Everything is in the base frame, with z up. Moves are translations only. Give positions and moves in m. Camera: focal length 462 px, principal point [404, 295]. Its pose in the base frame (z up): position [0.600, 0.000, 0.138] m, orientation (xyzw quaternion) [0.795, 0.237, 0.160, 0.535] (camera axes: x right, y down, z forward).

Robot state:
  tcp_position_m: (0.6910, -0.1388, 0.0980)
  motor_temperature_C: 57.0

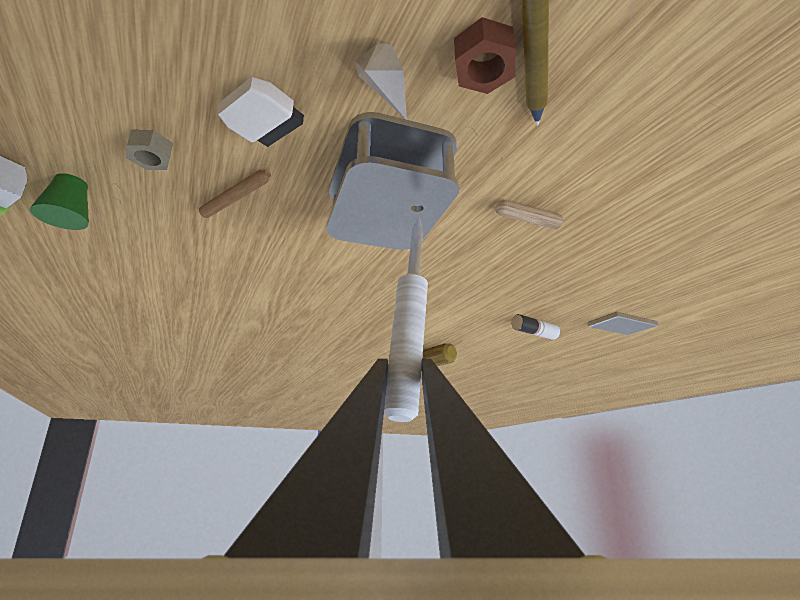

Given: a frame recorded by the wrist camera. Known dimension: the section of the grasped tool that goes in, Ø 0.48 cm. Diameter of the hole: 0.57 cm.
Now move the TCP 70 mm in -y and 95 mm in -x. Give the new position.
(0.5960, -0.2088, 0.0980)
